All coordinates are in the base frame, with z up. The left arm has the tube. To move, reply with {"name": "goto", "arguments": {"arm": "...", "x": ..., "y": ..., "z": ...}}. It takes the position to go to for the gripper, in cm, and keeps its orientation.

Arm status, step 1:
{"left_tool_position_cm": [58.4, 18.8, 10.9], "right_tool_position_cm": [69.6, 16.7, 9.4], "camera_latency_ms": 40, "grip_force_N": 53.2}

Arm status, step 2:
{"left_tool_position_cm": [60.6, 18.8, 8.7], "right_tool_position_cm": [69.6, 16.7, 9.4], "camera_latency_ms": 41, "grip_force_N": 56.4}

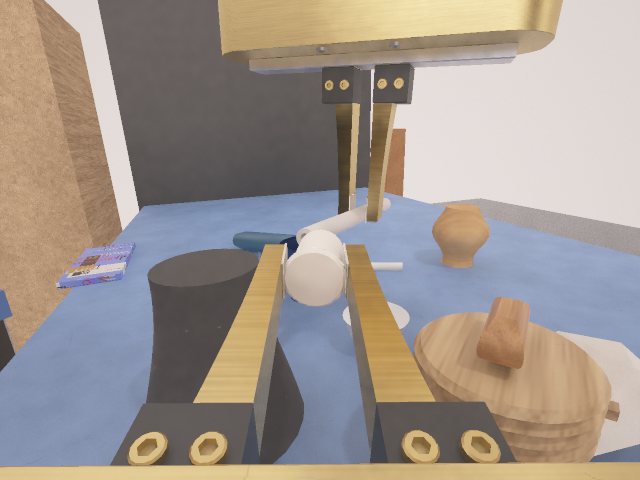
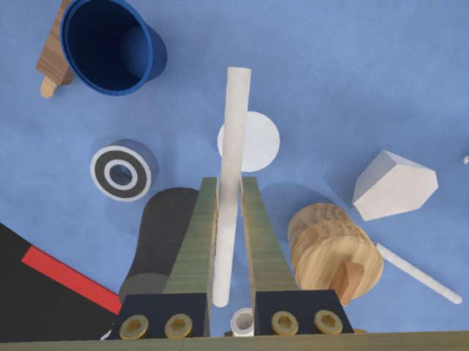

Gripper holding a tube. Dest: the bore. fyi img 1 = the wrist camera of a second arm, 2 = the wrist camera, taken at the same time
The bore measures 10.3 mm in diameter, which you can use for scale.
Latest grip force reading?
56.4 N

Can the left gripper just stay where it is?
{"name": "goto", "arguments": {"arm": "left", "x": 60.6, "y": 18.8, "z": 8.7}}
